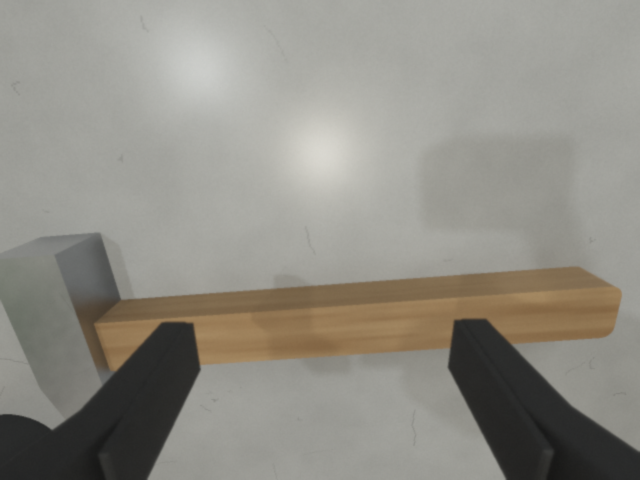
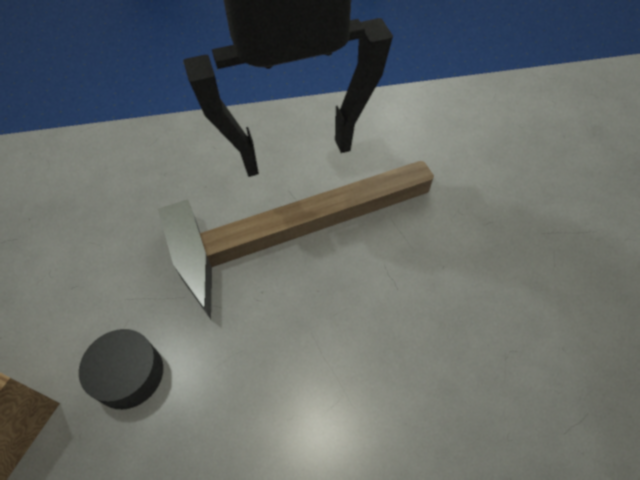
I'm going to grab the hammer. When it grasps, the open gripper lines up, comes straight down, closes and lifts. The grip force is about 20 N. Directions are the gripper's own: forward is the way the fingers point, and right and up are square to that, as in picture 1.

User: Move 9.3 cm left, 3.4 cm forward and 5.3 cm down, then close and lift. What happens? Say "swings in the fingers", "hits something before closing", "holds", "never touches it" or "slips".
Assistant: holds
